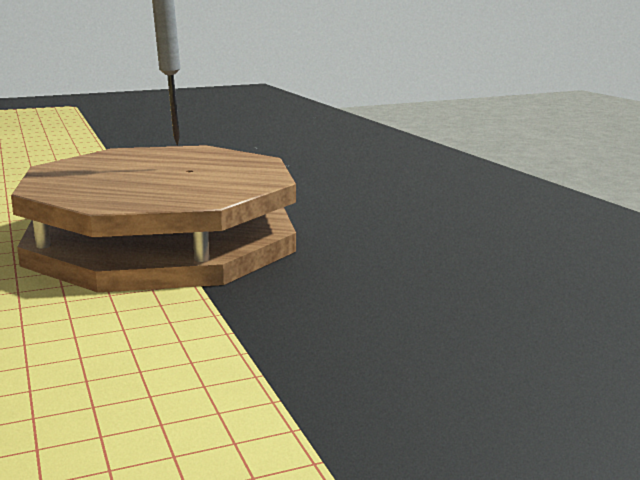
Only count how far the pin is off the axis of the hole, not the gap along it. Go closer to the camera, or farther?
Closer.
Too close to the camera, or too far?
Too far.
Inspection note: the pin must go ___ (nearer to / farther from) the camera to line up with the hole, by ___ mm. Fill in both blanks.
Nearer to, 4.3 mm
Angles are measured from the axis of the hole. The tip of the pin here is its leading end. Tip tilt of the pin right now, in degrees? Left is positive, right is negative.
-2.6°
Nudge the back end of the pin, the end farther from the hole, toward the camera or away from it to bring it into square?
Away from it
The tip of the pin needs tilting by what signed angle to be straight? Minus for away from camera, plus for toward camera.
+2.6°
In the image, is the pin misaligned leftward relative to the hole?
Yes
